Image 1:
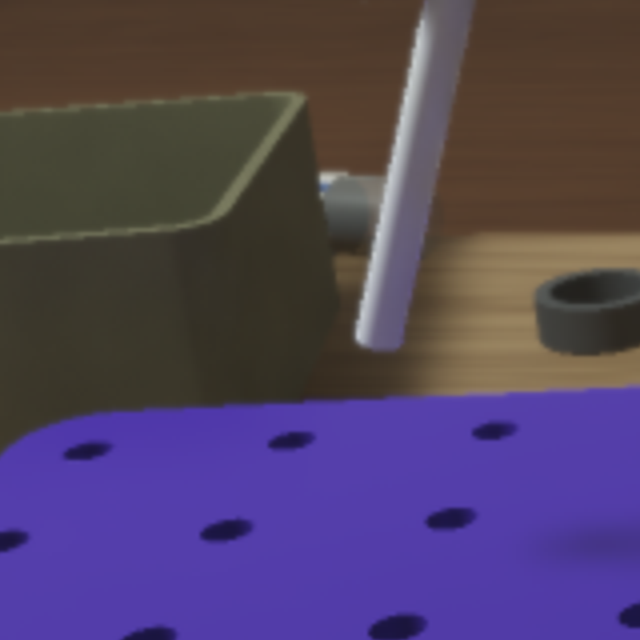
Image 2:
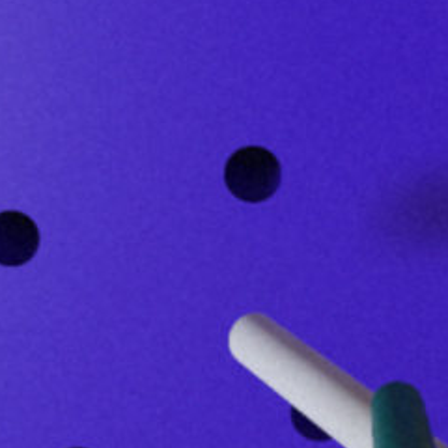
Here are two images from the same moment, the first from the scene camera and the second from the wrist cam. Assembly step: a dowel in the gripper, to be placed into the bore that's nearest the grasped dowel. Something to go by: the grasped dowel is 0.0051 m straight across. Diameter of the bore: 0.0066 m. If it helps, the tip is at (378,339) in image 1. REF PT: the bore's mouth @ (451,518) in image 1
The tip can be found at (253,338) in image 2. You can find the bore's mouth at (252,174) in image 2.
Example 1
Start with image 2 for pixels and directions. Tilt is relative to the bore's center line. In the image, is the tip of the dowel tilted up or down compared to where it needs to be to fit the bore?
down
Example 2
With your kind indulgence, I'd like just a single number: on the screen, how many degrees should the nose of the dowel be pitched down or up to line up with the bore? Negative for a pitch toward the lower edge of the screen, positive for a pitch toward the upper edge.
+2°
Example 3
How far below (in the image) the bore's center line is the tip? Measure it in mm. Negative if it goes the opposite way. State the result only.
9.8
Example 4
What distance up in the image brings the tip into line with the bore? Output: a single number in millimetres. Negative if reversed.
9.8
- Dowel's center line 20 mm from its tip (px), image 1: (410,186)
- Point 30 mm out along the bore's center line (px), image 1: (417,296)
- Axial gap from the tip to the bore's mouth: 28.0 mm
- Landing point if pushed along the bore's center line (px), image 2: (252,260)
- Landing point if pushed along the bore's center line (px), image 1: (413,553)
